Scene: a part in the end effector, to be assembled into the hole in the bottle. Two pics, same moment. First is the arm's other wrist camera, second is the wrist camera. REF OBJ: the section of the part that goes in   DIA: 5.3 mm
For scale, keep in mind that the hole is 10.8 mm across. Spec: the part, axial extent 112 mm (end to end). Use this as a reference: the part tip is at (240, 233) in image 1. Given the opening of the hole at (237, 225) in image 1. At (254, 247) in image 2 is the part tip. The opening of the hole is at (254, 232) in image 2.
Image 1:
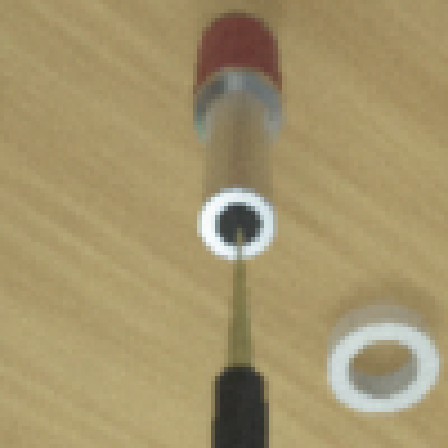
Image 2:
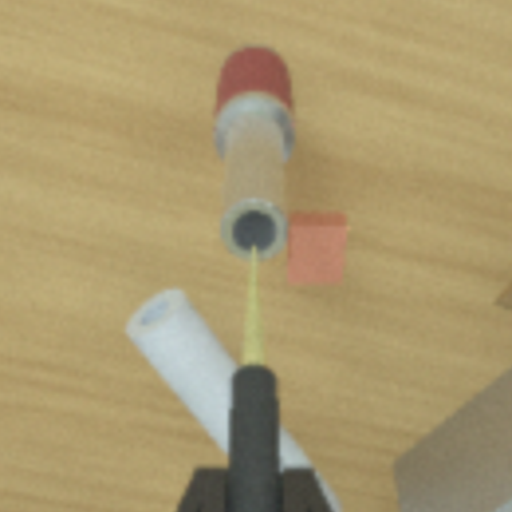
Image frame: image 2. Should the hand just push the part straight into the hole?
Yes. It's lined up and straight, so slide it straight in.
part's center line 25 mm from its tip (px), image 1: (240, 297)
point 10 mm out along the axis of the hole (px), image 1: (237, 248)
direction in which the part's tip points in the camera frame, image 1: [0.00, -0.64, 0.77]
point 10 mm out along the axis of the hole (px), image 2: (254, 252)
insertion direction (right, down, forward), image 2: [0.00, -0.64, 0.77]
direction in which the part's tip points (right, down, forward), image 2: [0.00, -0.64, 0.77]
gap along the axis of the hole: 5.4 mm
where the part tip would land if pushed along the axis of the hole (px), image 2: (254, 236)
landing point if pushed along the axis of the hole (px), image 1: (239, 221)
